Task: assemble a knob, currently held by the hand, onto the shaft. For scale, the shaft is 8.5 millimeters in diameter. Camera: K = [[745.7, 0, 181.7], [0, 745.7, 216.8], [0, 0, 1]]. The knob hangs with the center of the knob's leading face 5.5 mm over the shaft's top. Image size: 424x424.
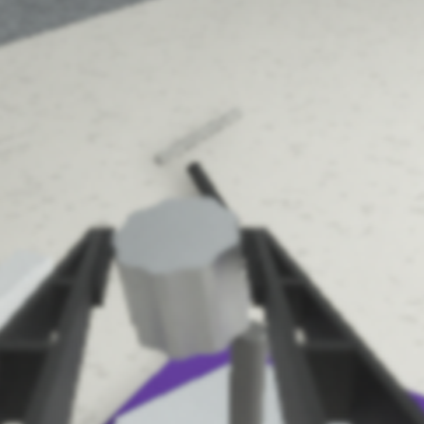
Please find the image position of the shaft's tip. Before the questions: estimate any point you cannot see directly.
(249, 328)
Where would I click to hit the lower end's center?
(191, 316)
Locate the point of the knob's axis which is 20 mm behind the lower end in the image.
(176, 240)
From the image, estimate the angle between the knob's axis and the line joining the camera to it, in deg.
49 degrees
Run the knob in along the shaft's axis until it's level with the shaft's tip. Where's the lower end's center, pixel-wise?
(191, 337)
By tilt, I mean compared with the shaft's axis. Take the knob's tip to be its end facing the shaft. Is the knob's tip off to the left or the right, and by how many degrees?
The right, 7°
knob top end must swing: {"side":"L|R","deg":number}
{"side":"R","deg":7}
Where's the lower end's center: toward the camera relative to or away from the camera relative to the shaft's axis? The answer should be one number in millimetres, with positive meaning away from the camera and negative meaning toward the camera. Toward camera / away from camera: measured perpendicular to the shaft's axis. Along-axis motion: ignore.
-3.4
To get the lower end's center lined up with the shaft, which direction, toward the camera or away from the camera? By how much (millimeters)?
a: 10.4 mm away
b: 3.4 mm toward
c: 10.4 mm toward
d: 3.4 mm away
d
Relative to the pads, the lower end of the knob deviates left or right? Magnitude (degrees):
right, 8 degrees
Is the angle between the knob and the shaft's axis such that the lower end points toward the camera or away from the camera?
away
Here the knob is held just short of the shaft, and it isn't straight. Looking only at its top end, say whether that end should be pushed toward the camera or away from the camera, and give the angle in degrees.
Away from the camera, 5°
